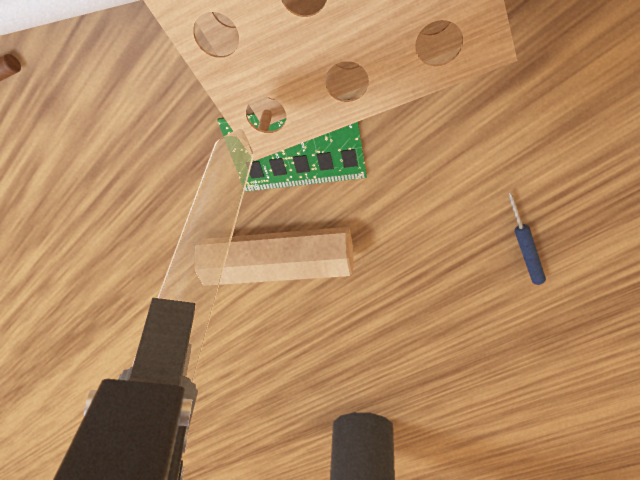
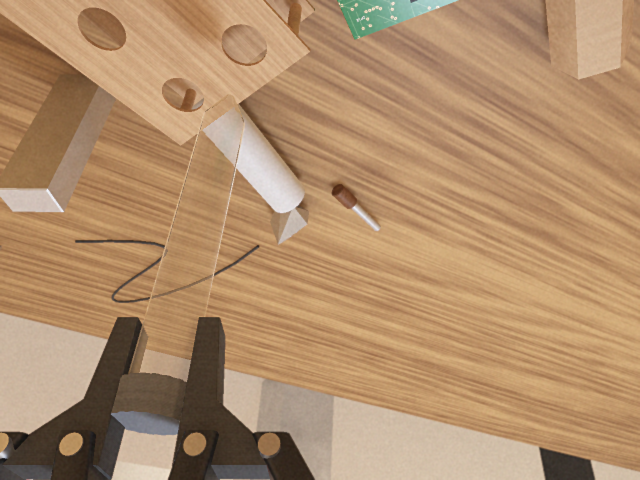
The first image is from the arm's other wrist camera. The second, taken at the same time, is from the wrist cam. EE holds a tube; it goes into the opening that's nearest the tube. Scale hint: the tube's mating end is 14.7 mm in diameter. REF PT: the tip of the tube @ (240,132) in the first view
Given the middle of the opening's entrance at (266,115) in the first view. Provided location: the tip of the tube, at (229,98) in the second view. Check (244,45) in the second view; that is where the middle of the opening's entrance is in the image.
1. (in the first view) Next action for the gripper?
Shift the tube 0.0079 m right and 0.0023 m away from the camera. Then slide it straight in.
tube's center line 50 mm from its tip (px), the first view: (211,221)
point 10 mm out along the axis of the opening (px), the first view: (262,128)
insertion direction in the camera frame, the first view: [0.07, -0.71, 0.70]
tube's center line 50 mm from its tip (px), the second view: (203,203)
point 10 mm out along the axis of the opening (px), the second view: (240,61)
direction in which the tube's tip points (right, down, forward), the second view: [0.05, -0.81, 0.59]
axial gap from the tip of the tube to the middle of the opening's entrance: 0.0212 m
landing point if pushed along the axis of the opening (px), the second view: (238,63)
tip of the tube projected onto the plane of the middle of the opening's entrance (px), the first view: (249,104)
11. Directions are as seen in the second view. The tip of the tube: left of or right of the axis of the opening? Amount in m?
left, 0.0004 m
